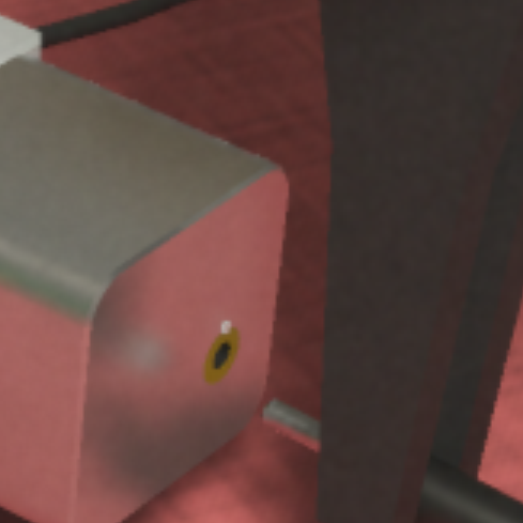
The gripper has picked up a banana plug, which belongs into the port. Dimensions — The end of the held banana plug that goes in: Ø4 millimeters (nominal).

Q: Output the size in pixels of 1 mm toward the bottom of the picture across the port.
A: 6.9

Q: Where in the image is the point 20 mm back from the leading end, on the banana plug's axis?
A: [383, 470]

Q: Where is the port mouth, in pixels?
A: [221, 355]

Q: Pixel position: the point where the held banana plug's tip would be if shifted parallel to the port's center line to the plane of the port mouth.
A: [217, 385]

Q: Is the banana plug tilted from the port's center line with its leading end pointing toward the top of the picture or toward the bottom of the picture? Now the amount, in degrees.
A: 2 degrees up

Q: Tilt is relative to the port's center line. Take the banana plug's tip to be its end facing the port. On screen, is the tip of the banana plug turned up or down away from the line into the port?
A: up

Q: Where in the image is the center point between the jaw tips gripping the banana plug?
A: [395, 509]

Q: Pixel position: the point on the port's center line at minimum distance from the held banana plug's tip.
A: [271, 379]

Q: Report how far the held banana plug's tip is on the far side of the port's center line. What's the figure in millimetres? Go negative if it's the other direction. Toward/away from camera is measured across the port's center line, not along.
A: 3.0

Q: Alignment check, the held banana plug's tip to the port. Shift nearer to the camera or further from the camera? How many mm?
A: 3.0 mm nearer

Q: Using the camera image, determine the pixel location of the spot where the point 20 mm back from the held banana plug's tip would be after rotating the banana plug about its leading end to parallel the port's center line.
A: [381, 463]

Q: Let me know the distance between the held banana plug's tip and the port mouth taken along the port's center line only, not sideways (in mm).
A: 9.0

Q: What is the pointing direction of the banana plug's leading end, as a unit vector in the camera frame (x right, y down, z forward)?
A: [-0.80, -0.46, 0.38]

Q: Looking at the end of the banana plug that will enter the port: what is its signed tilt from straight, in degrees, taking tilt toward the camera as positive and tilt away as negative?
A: 5°

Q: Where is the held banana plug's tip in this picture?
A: [267, 409]
